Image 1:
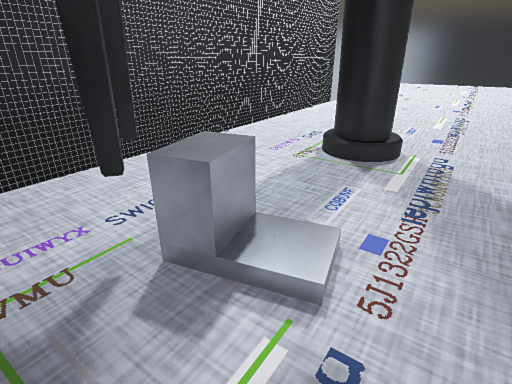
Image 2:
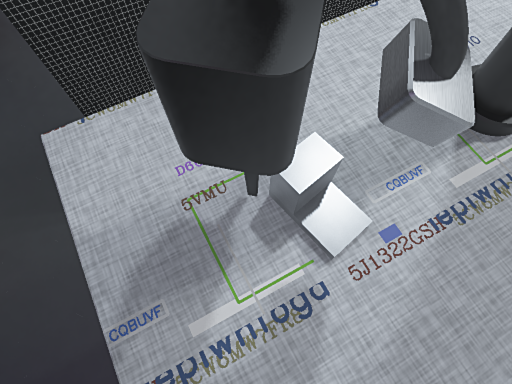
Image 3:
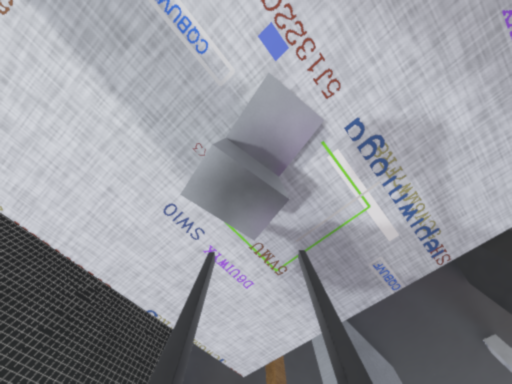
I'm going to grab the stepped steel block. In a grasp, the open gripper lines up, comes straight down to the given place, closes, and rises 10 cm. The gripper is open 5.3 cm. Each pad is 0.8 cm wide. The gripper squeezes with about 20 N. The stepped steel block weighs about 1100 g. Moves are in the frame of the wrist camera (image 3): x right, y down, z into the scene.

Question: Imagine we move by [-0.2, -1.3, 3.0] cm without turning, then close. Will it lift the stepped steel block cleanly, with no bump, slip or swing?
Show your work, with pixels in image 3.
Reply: Open fingertips: [221, 227] and [287, 225]
Their height above the table: 3.0 cm
Way in: clear.
Between the pads: nothing. They close 0.4 cm to the side of it.
Answer: No.

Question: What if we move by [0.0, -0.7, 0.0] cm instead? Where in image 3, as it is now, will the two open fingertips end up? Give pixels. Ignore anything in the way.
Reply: [215, 244] and [298, 242]

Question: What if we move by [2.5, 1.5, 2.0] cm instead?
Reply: [254, 266] and [325, 265]
